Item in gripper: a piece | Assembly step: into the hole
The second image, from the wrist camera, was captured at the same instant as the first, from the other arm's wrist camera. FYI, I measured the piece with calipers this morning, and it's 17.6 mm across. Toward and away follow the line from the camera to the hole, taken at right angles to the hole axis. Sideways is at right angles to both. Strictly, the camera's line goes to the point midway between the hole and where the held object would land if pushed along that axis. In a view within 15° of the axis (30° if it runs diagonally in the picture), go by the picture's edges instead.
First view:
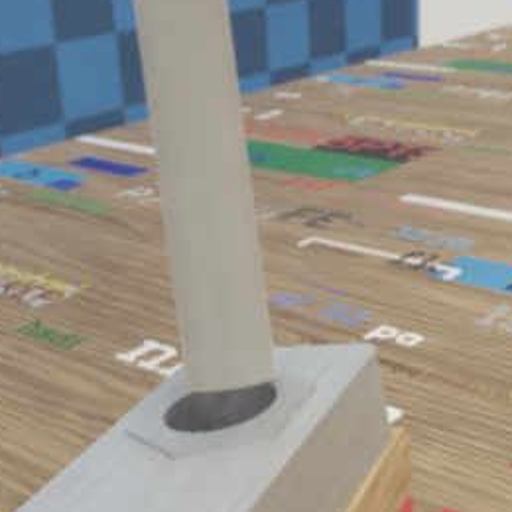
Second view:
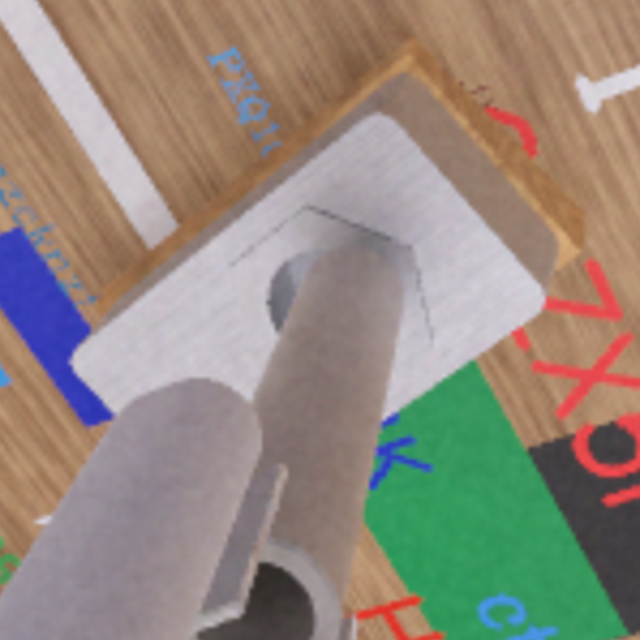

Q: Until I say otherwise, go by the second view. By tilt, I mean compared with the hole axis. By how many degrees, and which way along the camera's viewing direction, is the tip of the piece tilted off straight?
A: 13° away from the camera
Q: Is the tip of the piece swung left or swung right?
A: It's swung left.
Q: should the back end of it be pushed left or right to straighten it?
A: left
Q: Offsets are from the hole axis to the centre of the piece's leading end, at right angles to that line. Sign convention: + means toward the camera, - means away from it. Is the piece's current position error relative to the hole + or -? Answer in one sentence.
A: The error is +.
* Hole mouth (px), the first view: (220, 405)
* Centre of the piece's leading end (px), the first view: (232, 381)
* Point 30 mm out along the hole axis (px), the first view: (184, 257)
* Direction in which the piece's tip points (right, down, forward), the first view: [0.13, 0.99, 0.05]
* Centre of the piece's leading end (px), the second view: (352, 297)
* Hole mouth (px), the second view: (330, 308)
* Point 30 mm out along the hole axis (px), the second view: (281, 396)
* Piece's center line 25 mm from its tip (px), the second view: (337, 344)
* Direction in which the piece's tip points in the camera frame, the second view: [0.05, -0.26, 0.96]
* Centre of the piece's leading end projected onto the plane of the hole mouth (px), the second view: (355, 292)
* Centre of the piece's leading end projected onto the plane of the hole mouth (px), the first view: (234, 392)
